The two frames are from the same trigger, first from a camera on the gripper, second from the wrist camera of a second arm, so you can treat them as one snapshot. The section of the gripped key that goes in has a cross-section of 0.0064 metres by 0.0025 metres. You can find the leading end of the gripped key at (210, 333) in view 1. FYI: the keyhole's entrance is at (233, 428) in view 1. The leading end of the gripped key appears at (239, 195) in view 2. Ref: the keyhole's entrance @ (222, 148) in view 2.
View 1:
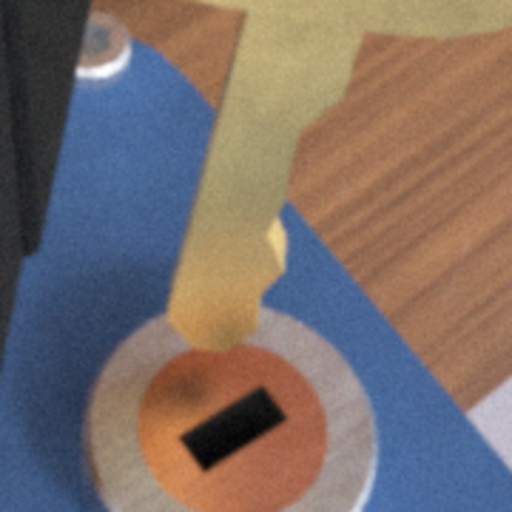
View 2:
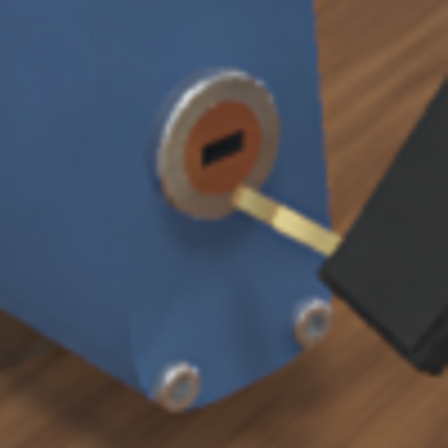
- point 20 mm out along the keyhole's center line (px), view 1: (290, 253)
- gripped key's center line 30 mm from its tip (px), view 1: (297, 40)
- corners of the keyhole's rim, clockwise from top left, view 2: (199, 146), (243, 128), (245, 149), (202, 168)
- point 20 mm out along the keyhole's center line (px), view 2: (329, 204)
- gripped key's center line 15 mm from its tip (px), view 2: (319, 238)
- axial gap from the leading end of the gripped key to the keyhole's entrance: 3.7 mm
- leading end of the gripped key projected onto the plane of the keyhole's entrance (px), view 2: (220, 185)
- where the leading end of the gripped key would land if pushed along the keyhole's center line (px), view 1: (201, 364)

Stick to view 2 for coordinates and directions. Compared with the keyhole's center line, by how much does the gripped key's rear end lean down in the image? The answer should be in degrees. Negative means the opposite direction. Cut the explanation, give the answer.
0.0

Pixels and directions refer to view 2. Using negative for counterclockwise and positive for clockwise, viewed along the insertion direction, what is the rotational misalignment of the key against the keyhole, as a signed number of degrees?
+41.0°

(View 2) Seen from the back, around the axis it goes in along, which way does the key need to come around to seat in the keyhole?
Counterclockwise

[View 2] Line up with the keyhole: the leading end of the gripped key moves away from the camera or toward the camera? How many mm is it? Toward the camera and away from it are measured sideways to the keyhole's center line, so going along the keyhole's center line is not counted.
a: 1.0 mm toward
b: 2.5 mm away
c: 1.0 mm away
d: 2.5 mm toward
d

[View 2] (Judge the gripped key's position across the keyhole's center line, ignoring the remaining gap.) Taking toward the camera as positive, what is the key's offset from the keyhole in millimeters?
-2.5 mm
